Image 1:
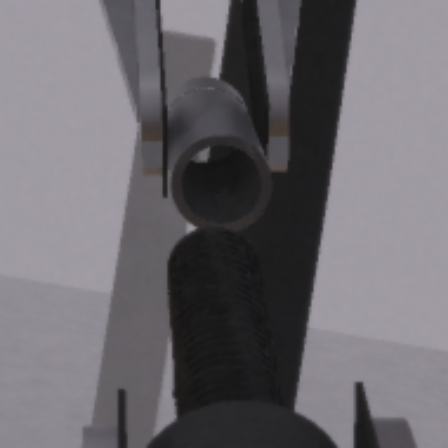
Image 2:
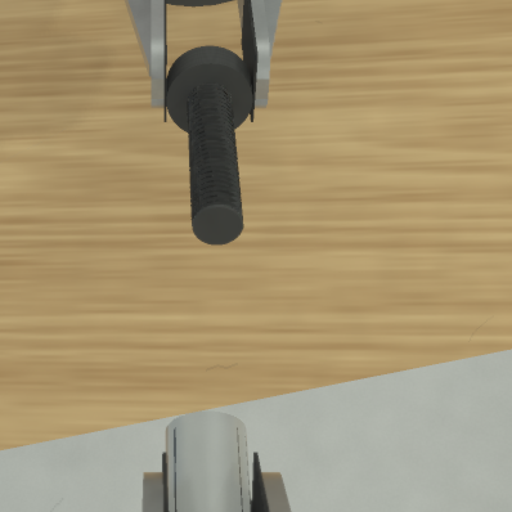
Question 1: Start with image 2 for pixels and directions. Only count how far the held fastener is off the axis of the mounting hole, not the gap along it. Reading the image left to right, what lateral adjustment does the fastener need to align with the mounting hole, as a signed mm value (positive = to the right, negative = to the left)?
-4 mm
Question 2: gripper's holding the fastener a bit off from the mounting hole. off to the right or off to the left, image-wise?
to the right
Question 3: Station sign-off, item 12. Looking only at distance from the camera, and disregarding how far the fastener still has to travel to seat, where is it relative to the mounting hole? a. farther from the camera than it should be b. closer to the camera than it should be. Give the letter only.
b
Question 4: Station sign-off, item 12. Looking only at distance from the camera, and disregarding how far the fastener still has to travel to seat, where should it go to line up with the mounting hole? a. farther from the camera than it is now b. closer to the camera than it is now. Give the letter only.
a
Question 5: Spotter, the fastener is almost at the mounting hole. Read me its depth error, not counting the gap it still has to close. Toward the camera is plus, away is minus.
+2 mm
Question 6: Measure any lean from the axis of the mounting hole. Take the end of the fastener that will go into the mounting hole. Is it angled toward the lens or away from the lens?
Toward the lens
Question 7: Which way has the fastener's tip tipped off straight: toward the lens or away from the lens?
Toward the lens, by 10°.
